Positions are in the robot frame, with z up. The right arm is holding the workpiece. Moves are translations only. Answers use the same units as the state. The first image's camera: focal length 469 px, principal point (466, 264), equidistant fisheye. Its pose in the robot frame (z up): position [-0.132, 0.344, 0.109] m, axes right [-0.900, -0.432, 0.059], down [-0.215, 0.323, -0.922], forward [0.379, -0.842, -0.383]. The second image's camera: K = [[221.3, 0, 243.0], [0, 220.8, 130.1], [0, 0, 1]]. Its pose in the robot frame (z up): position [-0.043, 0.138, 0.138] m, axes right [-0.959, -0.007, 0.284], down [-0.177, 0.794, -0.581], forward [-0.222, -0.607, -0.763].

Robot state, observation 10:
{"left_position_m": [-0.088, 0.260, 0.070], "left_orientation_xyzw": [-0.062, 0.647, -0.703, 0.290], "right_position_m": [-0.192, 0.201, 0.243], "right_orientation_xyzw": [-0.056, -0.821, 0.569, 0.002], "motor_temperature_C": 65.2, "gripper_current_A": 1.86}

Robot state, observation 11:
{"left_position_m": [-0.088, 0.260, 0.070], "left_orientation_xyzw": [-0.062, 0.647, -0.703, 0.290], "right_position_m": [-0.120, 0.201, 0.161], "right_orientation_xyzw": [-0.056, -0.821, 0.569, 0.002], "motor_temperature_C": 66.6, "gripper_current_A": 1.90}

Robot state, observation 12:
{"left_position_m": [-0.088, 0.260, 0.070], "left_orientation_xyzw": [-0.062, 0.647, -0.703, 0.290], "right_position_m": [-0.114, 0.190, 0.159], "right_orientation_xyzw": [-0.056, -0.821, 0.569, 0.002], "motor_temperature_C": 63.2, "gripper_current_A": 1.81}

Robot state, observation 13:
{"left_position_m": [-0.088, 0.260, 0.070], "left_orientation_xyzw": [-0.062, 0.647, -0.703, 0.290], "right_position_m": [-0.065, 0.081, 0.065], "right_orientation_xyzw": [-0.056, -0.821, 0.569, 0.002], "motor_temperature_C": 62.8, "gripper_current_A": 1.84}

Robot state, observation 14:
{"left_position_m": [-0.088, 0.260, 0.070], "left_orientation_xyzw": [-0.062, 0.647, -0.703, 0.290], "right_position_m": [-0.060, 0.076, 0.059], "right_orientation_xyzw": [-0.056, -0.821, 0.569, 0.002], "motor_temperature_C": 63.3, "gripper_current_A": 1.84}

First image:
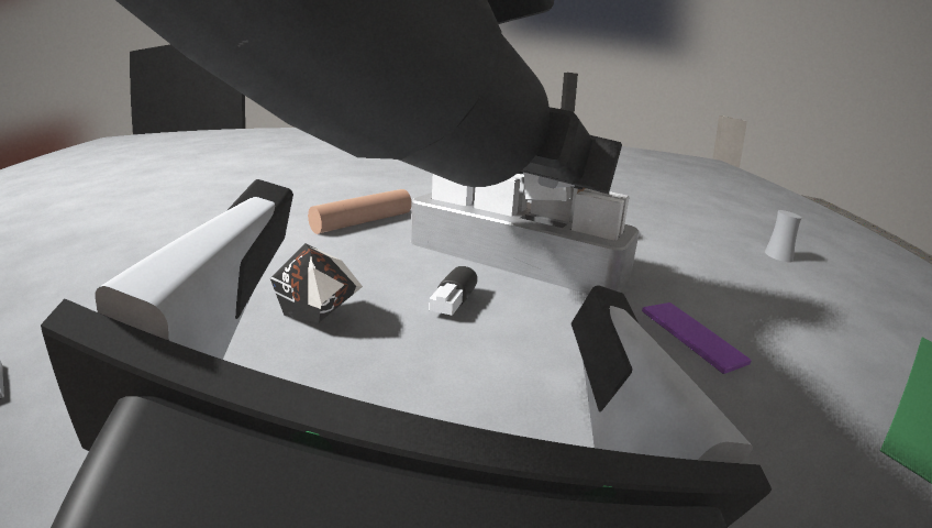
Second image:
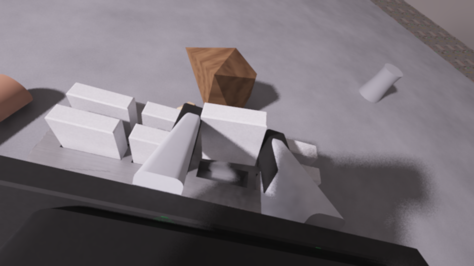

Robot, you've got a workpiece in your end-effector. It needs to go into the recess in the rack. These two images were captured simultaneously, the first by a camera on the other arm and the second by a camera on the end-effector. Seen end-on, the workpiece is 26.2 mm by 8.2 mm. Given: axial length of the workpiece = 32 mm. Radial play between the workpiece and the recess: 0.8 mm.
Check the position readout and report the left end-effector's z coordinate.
0.070

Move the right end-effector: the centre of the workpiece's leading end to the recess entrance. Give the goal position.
[-0.060, 0.080, 0.047]
